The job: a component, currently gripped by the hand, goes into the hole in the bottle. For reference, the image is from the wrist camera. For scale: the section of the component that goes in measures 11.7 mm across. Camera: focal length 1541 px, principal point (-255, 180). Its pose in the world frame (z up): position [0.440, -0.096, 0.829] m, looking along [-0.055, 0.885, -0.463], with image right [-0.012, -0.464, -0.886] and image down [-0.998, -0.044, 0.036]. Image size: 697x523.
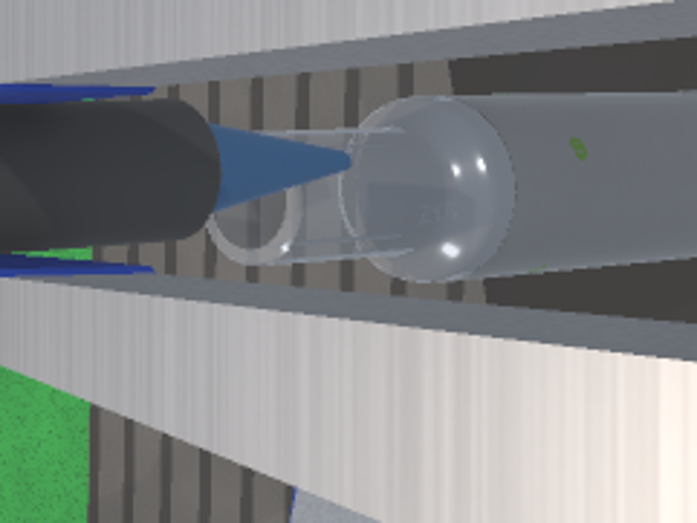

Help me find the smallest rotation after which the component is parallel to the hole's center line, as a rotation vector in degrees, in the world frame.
[2, 0, 0]

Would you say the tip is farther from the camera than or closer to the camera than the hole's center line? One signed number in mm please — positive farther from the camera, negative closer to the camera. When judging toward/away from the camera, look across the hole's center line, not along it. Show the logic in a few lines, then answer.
Tip at (343, 161), hole at (247, 199)
Gap along the axis ≈ 0.2 mm
Pushed straight in, it lands at (344, 160)
Its miss has a component of 99.4 px closer to the camera
Scale that way ≈ 6.33 px/mm
Offset = 99.4 / 6.33 = 15.7 mm
Final answer: -15.7

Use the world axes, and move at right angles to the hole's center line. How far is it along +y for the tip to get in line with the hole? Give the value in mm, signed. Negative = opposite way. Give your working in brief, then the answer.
Move down in the image ≈ 4.1 mm, along [-1.00, -0.08, 0.00]
Move farther from the camera ≈ 15.7 mm, along [-0.08, 1.00, 0.00]
y: 4.1 × -0.08 + 15.7 × 1.0 = 15.4 mm
Final answer: 15.4

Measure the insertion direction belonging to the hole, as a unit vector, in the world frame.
[0.00, 0.00, -1.00]

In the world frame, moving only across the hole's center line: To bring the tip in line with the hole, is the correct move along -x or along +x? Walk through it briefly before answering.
Move down in the image ≈ 4.1 mm, along [-1.00, -0.08, 0.00]
Move farther from the camera ≈ 15.7 mm, along [-0.08, 1.00, 0.00]
x: 4.1 × -1.0 + 15.7 × -0.08 = -5.4 mm
Final answer: -x

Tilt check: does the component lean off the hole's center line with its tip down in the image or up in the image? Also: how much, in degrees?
0°

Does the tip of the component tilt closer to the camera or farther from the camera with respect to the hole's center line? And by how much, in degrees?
2° closer

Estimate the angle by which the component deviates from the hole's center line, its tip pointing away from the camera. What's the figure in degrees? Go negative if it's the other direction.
-2
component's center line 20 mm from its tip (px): (213, 167)
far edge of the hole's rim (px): (210, 200)
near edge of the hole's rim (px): (286, 197)
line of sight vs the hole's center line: 44°
